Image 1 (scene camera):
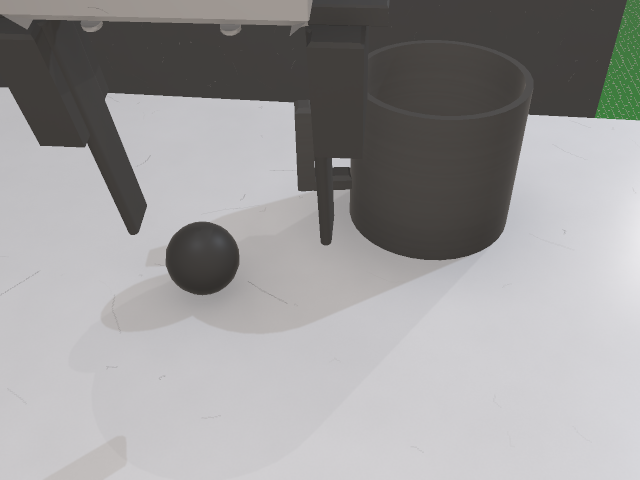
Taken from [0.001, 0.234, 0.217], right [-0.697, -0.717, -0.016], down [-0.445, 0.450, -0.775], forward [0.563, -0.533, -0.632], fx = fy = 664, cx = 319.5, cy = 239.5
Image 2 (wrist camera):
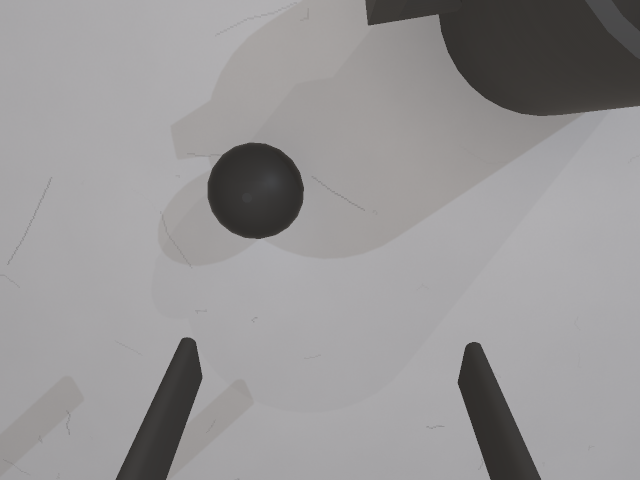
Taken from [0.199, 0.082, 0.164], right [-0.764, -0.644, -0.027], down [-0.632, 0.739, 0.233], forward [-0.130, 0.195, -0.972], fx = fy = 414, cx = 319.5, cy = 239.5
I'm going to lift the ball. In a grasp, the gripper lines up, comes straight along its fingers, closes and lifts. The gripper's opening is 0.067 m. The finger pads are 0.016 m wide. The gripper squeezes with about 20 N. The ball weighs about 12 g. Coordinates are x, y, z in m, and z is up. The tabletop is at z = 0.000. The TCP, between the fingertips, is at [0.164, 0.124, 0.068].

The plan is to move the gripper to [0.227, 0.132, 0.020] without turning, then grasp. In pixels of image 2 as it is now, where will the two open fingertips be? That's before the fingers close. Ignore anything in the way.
[87, 201] and [274, 203]

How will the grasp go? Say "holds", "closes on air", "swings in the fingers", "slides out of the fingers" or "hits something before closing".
hits something before closing
